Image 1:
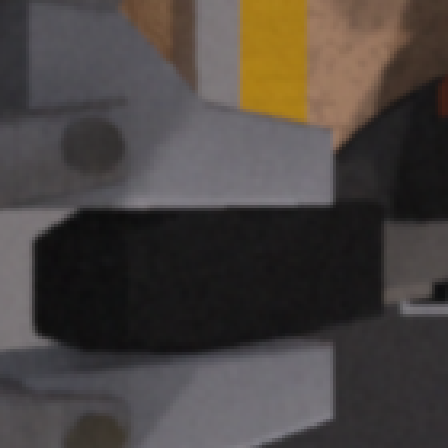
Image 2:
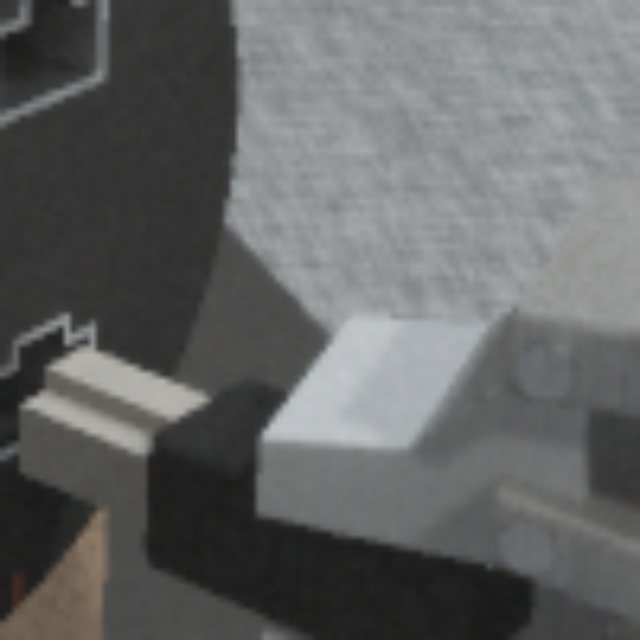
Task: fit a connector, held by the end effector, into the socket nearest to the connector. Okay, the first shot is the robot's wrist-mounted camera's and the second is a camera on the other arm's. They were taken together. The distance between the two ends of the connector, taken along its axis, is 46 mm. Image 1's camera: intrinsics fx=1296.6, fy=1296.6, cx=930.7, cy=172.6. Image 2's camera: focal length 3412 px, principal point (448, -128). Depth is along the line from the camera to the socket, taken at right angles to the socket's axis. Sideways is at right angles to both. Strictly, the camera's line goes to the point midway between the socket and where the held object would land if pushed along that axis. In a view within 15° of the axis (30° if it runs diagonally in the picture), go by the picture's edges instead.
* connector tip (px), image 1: (414, 249)
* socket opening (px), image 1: (429, 257)
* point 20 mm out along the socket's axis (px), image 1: (322, 269)
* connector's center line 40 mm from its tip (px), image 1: (141, 280)
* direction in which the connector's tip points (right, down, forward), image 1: [0.22, -0.01, 0.97]
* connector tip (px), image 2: (61, 412)
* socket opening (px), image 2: (39, 395)
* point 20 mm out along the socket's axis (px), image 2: (213, 476)
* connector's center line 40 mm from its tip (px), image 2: (437, 571)
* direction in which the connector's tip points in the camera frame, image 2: [-0.82, -0.24, 0.51]
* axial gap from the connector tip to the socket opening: 2 mm
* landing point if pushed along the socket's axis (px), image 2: (43, 403)
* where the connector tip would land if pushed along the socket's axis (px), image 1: (424, 248)
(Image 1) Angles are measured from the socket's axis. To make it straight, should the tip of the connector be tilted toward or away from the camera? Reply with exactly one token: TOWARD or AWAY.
AWAY
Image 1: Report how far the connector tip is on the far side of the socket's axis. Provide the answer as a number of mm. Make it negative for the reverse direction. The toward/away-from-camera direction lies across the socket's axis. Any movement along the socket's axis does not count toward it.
1
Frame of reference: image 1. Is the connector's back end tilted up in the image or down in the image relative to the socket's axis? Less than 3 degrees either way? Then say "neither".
neither
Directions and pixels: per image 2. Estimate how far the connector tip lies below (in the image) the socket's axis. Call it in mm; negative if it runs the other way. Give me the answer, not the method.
1
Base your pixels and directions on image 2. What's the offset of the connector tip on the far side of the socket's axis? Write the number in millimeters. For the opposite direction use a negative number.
1
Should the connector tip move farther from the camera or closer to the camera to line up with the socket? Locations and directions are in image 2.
closer
